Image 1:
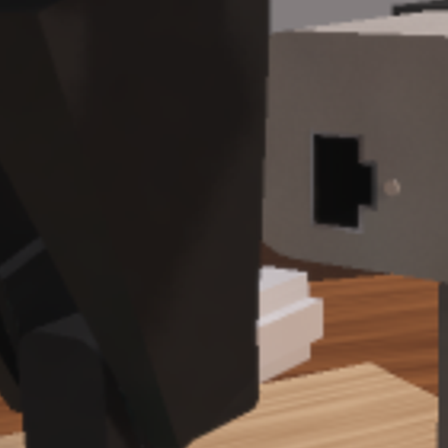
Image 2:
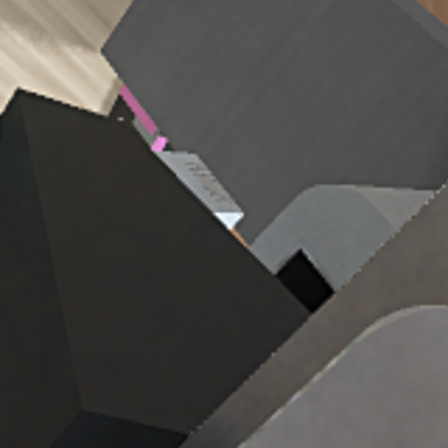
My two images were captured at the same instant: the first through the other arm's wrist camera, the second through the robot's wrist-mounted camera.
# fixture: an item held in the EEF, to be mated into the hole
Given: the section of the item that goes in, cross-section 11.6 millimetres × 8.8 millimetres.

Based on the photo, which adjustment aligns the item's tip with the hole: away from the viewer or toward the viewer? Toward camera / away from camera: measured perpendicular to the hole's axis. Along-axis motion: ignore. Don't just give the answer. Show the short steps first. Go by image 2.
Image 2: tip at (206, 200), hole at (311, 300)
Image 1: tip at (289, 311), hole at (336, 181)
Let g be the gap along the axis, d the offset away from image 2's camera, and s the offset downward in image 2
s ≈ -13.3 mm
In image 2 it looks 11.9 mm out along the axis: 0.58 g + 0.81 d + 0.07 s = 11.9
In image 1 it looks 11.0 mm out along the axis: 0.56 g - 0.39 d - 0.73 s = 11.0
Solving: g = 8.9 mm, d = 9.5 mm
Answer: toward
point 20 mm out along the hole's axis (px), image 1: (247, 209)
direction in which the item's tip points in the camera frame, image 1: [0.58, -0.19, 0.79]
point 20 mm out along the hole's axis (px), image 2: (206, 302)
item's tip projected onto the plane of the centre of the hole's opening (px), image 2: (249, 202)
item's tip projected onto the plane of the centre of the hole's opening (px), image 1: (325, 296)
